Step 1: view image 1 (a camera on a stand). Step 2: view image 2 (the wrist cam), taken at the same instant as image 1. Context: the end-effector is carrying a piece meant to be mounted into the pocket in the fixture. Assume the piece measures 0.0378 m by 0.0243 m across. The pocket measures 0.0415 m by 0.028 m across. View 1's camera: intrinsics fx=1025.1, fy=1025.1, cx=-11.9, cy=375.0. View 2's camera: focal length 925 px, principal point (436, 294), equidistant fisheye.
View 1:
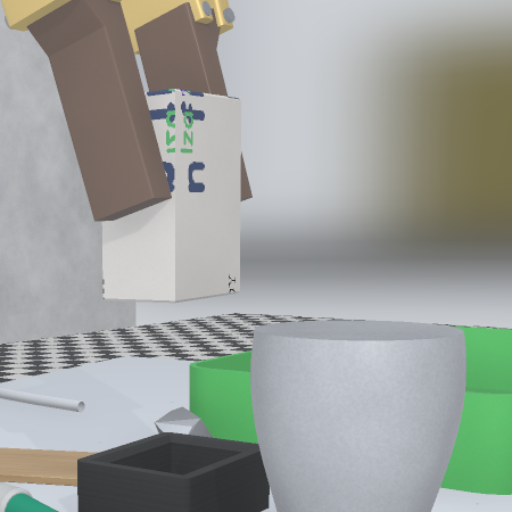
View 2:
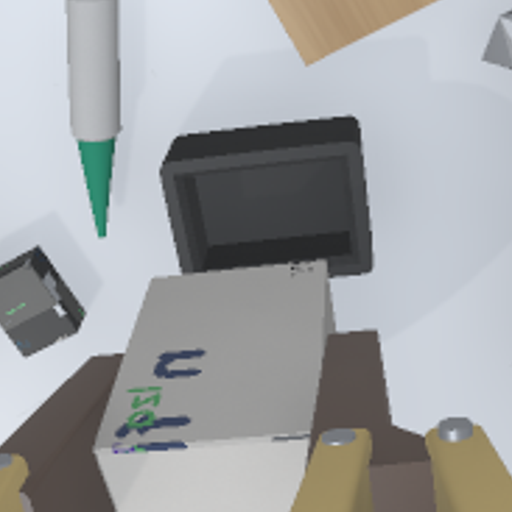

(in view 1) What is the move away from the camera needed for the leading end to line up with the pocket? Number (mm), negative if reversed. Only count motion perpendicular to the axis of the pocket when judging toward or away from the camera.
1.0
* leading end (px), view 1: (172, 297)
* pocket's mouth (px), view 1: (175, 453)
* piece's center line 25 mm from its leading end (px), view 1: (172, 212)
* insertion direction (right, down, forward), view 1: [0.02, 0.99, 0.15]
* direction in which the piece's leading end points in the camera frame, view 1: [0.03, 0.99, 0.15]
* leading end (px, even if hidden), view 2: (247, 315)
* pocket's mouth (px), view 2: (268, 219)
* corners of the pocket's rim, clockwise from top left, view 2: (181, 180), (340, 162), (352, 257), (201, 273)
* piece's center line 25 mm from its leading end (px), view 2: (236, 383)
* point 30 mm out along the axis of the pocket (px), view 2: (259, 275)
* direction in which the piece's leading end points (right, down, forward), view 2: [-0.08, -0.51, 0.86]
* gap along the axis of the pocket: 47.9 mm
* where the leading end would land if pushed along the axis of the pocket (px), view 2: (263, 219)
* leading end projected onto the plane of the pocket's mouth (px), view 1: (172, 453)
